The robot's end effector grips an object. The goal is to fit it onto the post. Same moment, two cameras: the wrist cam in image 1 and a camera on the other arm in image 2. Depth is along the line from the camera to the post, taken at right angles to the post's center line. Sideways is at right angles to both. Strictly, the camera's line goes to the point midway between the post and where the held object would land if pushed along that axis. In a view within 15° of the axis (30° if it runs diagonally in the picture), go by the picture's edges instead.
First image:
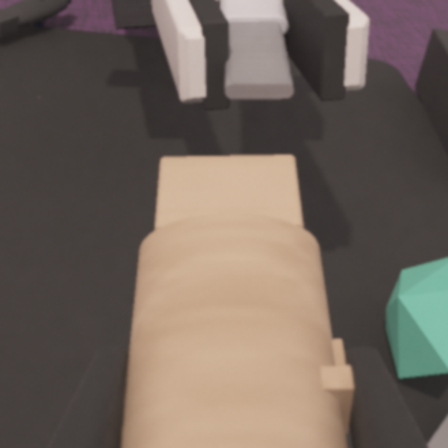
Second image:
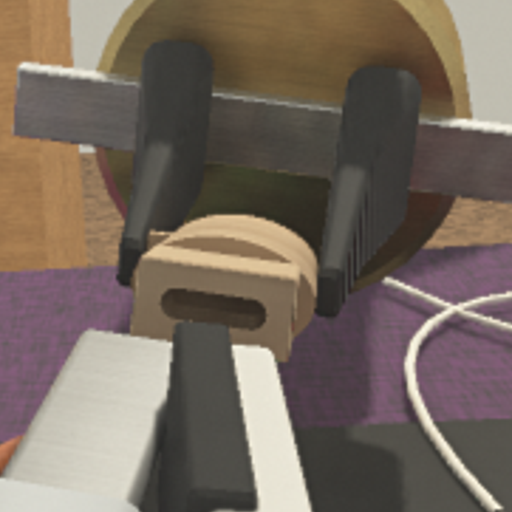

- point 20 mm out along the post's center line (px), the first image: (263, 135)
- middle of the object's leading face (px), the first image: (227, 181)
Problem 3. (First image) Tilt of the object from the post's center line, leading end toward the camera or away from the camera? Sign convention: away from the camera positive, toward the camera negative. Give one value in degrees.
-12
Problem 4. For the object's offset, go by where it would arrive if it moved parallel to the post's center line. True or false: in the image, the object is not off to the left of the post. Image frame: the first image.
False
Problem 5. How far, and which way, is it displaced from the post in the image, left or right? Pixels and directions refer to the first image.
6.2 mm left
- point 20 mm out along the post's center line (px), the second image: (161, 291)
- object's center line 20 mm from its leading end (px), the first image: (229, 272)
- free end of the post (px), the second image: (135, 349)
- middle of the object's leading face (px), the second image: (213, 309)
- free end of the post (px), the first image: (259, 91)
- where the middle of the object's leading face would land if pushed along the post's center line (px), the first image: (228, 112)
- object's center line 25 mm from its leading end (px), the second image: (226, 286)
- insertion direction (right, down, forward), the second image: [-0.18, 0.16, -0.97]
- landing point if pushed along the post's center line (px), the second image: (183, 394)
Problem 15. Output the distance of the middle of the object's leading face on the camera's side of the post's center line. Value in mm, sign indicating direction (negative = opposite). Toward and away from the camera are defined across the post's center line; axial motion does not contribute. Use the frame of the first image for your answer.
-4.2
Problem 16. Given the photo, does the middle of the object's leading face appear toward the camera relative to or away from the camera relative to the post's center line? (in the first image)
away
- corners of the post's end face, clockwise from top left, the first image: (225, 84), (293, 83), (292, 98), (225, 98)
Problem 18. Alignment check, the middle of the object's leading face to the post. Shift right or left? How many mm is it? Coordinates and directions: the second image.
left, 7.0 mm
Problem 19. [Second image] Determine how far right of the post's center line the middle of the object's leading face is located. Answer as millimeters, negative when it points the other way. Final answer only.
7.0
